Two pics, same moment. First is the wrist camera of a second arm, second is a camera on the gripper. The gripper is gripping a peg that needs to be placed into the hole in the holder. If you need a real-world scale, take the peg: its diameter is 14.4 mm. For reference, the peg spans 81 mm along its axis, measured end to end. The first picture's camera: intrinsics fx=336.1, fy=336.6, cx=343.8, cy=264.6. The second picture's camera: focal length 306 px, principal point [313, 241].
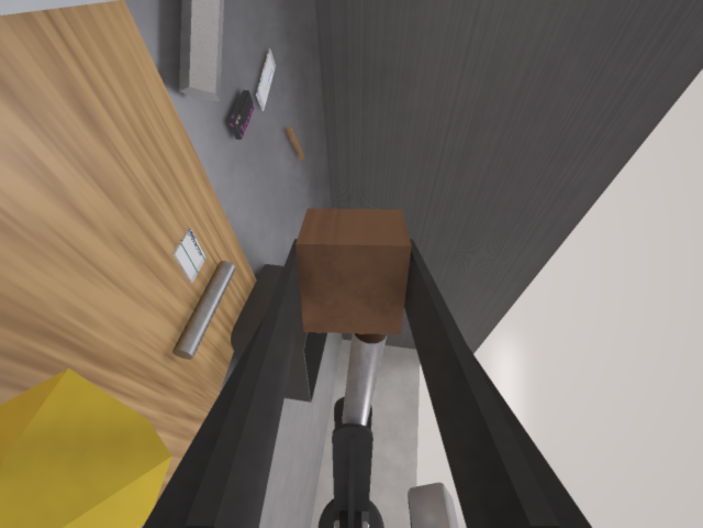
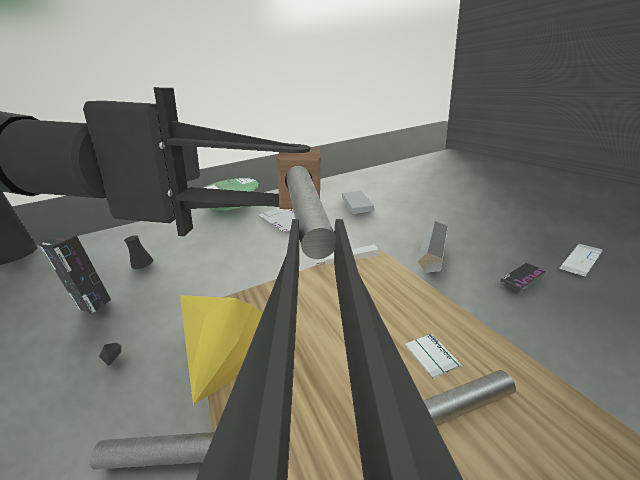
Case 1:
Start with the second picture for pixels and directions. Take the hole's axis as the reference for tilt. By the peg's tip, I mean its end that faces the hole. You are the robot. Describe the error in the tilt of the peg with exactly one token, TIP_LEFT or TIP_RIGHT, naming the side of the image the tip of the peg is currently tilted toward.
TIP_LEFT
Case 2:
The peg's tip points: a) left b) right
a
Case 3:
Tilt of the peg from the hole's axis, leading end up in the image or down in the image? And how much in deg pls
Up, 4°
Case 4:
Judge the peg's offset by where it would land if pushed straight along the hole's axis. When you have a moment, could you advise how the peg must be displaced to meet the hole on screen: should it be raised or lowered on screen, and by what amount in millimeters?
Lowered, 4.8 mm
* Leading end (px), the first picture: [370, 329]
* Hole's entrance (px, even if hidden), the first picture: [359, 313]
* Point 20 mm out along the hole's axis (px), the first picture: [358, 348]
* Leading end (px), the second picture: [298, 177]
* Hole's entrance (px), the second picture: [298, 181]
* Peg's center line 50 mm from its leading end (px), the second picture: [308, 211]
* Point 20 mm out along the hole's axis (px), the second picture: [297, 190]
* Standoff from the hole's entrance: 8.7 mm
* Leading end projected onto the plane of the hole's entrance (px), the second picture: [298, 173]
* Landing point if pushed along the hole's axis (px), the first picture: [371, 313]
